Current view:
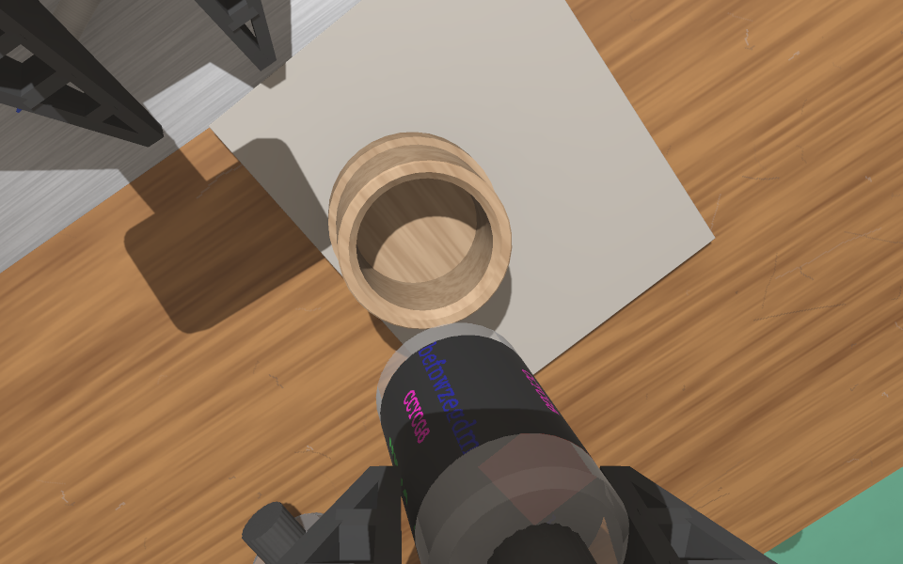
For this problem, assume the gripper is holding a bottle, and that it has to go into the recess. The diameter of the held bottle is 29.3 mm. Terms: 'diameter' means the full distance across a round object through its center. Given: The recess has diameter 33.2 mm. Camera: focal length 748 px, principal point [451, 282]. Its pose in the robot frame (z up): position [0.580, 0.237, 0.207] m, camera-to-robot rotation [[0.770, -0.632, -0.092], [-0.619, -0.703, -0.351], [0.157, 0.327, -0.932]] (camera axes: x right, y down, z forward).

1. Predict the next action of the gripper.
Tilt the bottle's tail end 4° left and 4° to the near side, pivoting on its leading end. Shift the bottle 6.0 mm right and 14.8 mm to the near side. Then slide it straight in.

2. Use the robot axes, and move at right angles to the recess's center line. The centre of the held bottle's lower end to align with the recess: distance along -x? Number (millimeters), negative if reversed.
-10.7

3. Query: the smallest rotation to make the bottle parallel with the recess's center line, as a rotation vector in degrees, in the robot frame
[-5, -2, 0]

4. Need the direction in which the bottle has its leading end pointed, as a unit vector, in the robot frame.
[-0.04, 0.08, -1.00]

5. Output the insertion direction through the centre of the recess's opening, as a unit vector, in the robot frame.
[0.00, 0.00, -1.00]
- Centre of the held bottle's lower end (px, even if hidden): [449, 387]
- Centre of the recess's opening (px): [426, 248]
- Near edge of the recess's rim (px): [402, 184]
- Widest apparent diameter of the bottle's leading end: 130 px
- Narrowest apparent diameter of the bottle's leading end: 110 px
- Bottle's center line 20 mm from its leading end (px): [476, 444]
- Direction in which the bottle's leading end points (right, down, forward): [-0.24, -0.36, 0.90]
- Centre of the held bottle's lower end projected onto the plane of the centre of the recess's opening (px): [423, 310]
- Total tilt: 5°
